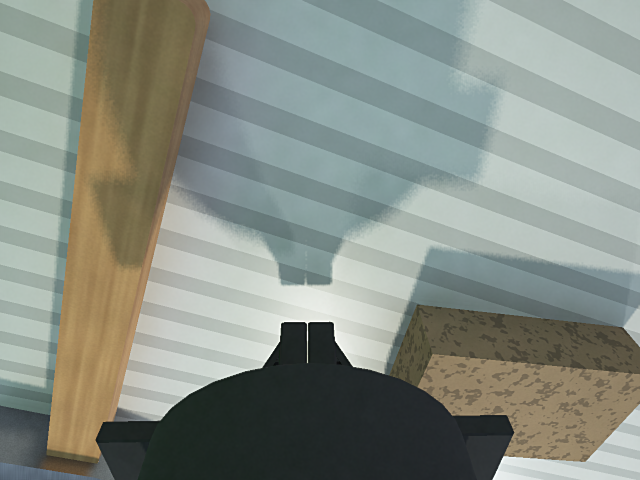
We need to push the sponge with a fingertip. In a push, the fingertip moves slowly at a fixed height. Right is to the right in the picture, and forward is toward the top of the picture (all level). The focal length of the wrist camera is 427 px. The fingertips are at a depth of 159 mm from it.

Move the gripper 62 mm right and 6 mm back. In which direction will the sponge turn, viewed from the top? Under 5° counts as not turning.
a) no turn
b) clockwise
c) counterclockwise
b

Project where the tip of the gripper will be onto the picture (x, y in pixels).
[468, 336]

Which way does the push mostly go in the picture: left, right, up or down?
right

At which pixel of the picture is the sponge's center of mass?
[506, 387]

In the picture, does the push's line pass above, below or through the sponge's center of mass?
Above it

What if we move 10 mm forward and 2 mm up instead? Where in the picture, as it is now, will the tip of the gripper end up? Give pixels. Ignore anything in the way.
[307, 314]

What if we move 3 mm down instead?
[307, 323]
